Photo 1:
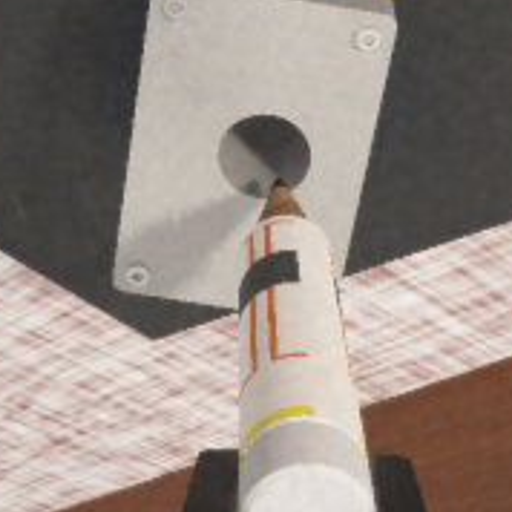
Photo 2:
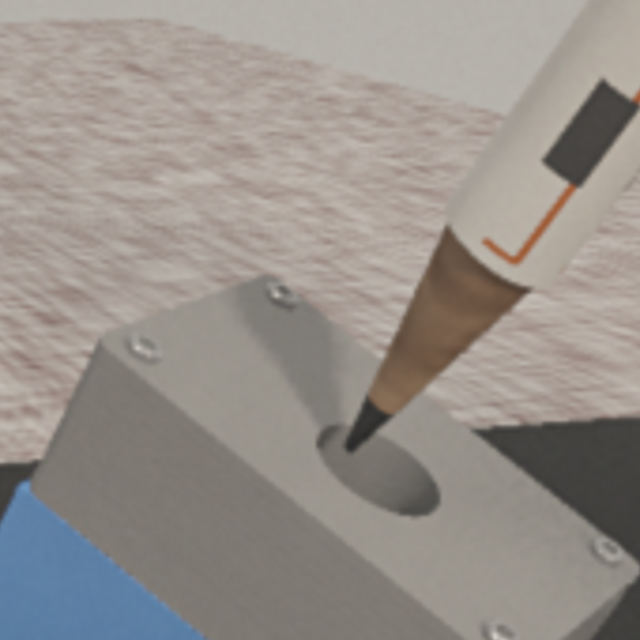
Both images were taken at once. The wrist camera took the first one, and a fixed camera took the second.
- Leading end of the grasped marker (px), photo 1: (278, 181)
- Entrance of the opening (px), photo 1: (264, 157)
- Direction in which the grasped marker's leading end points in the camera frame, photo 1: [-0.03, -0.31, 0.95]
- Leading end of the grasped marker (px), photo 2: (348, 449)
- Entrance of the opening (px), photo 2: (379, 469)
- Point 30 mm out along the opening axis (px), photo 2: (484, 298)
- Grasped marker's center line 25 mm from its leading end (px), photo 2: (444, 317)
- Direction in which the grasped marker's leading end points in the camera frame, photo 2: [-0.49, 0.58, 0.66]
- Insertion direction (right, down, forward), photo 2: [-0.43, 0.66, 0.62]
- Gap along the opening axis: 2 mm
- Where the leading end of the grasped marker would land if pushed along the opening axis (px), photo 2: (343, 457)
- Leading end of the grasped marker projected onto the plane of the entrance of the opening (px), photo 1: (279, 177)
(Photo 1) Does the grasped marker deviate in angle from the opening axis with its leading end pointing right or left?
Left
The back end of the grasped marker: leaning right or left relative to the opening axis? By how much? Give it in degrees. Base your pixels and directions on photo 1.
3 degrees right
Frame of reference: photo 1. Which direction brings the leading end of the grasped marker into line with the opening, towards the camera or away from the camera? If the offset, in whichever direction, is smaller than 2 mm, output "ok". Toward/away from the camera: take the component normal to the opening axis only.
Towards
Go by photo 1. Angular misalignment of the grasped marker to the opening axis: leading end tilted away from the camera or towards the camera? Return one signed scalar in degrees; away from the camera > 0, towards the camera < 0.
+5
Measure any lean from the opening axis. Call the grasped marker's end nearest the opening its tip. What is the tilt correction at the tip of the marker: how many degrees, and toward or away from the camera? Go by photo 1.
5° toward the camera
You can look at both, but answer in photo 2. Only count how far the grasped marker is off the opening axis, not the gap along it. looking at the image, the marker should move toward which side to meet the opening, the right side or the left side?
the right side
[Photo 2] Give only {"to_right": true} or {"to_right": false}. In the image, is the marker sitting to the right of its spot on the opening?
{"to_right": false}
